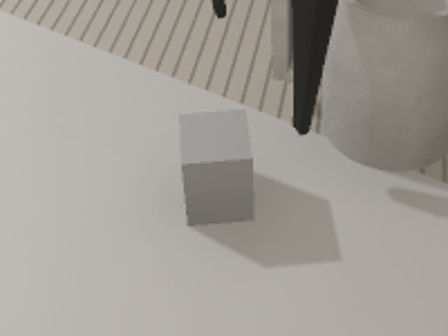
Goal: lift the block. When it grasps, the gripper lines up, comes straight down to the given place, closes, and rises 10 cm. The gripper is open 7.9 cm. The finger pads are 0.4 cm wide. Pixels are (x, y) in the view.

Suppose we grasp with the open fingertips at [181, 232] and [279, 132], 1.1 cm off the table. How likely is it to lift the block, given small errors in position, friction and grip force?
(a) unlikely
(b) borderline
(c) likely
a
